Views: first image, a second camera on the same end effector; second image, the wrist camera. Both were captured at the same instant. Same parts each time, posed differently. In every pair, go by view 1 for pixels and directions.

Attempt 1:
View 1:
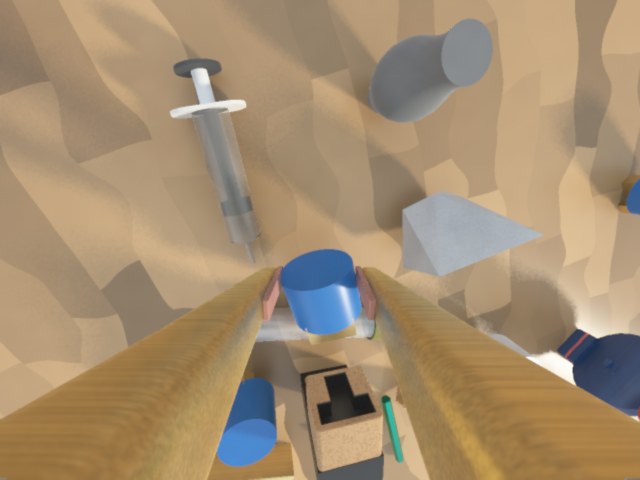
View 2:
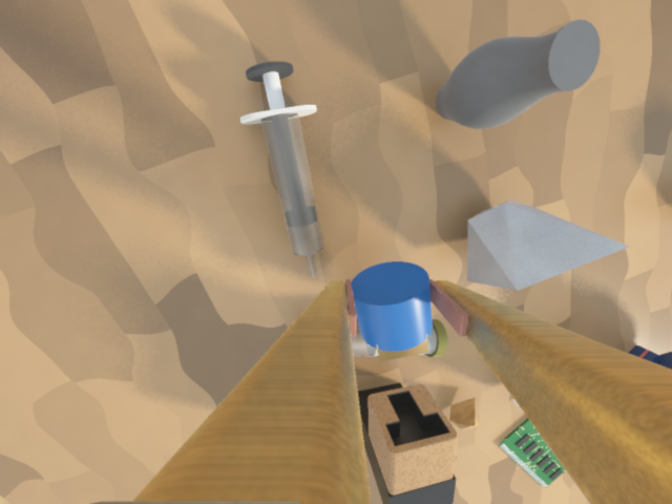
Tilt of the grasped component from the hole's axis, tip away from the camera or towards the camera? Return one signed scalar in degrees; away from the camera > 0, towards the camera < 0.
13

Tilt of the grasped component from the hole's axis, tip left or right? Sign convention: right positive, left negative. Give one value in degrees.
10

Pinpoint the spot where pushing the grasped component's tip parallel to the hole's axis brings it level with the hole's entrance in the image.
(333, 371)

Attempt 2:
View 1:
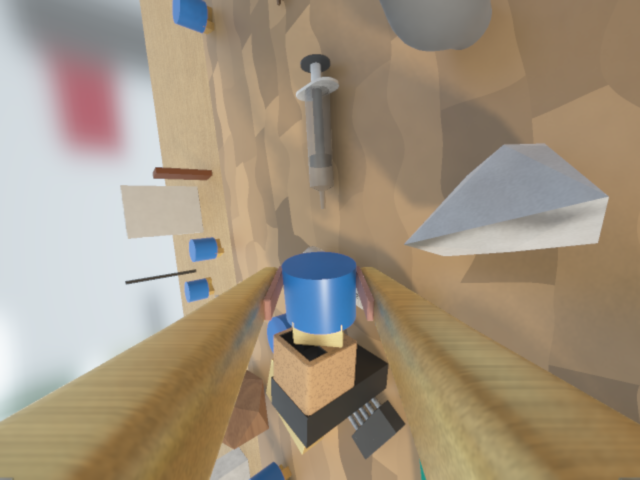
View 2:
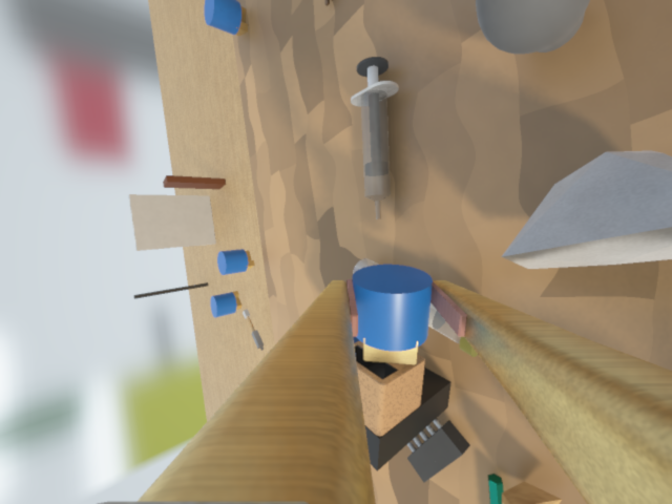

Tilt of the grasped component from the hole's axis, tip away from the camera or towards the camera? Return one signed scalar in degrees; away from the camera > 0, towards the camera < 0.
8

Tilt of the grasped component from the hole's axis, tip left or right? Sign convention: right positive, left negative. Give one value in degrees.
4

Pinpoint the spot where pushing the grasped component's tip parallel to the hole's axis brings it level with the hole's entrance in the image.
(321, 341)

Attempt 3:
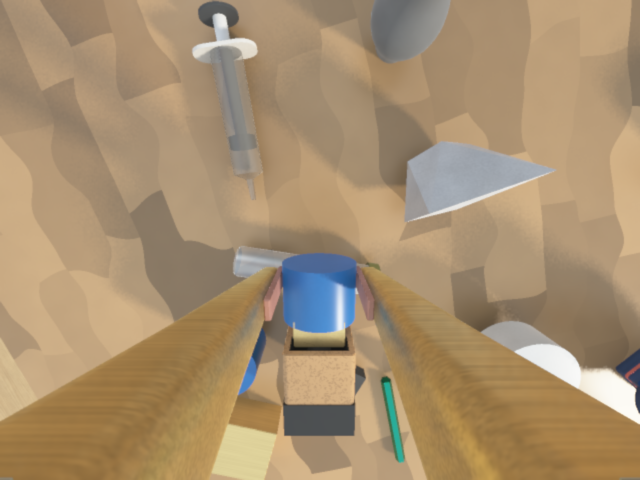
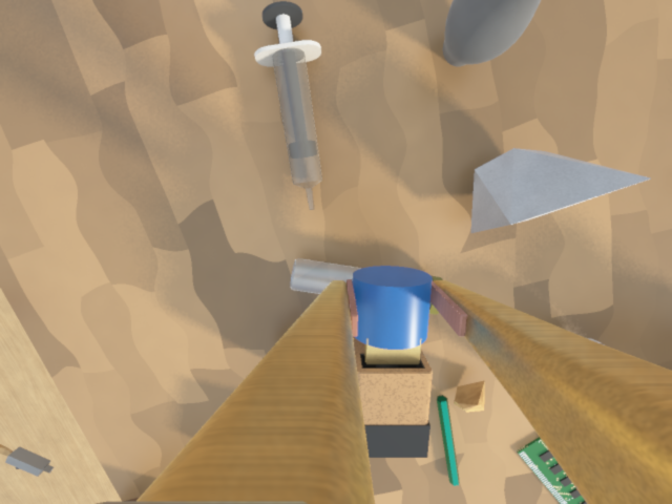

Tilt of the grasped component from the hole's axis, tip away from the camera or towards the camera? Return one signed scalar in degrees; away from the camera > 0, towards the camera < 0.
0

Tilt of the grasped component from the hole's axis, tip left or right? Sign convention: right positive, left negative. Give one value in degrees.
0

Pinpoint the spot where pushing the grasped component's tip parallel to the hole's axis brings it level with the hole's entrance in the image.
(319, 333)

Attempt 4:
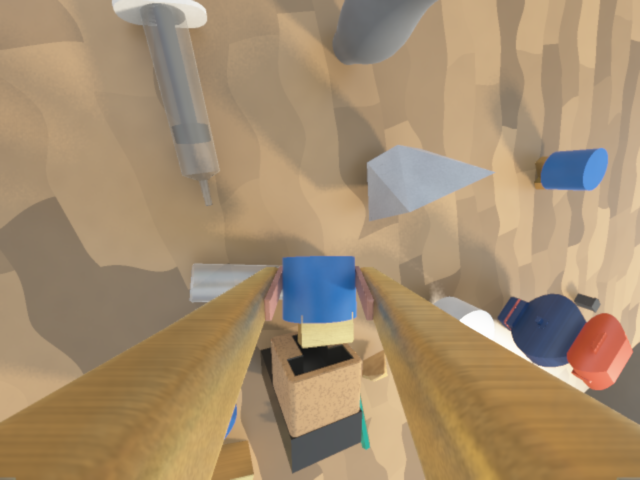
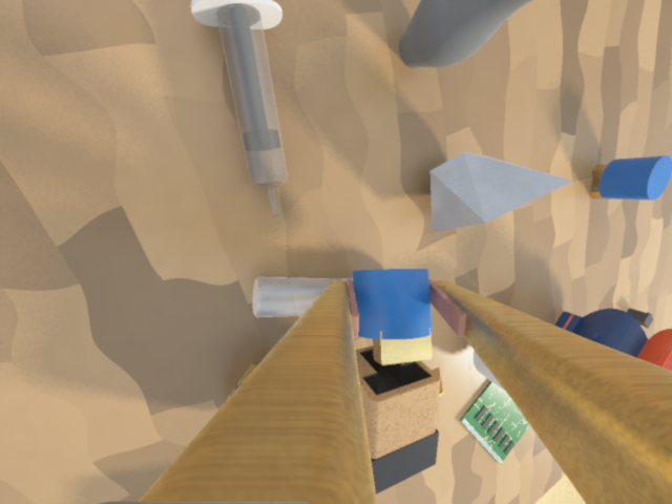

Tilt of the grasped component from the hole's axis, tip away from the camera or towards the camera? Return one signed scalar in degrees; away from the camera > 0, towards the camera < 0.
-19

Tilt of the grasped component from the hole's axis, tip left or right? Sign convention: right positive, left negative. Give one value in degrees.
1

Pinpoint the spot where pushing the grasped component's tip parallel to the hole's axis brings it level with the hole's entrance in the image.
(320, 346)

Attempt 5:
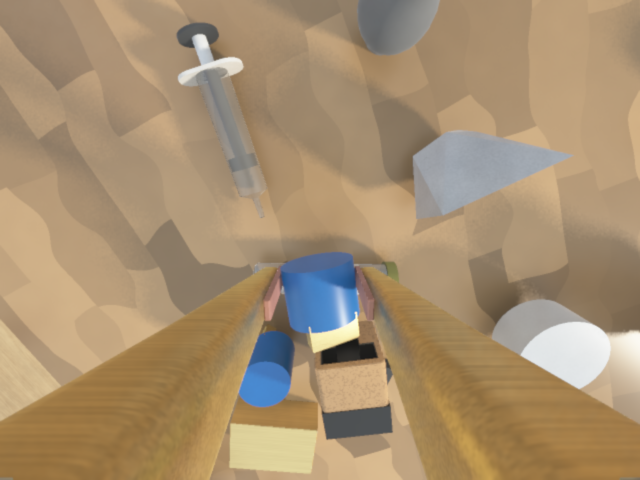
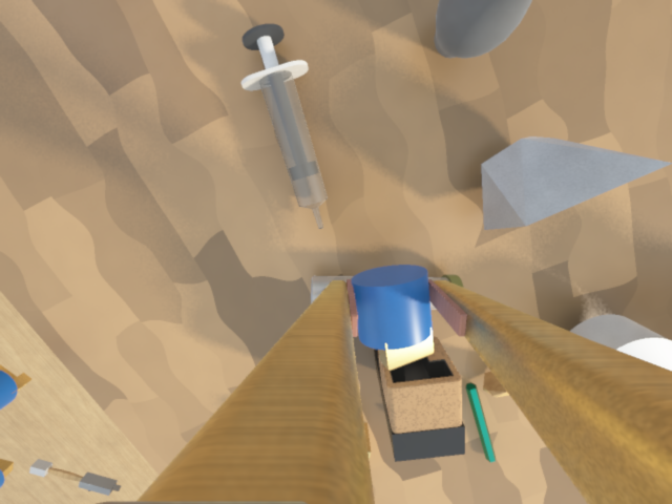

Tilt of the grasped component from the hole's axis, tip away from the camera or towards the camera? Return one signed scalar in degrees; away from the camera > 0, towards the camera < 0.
-7

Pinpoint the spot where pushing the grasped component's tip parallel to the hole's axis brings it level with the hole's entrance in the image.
(330, 348)
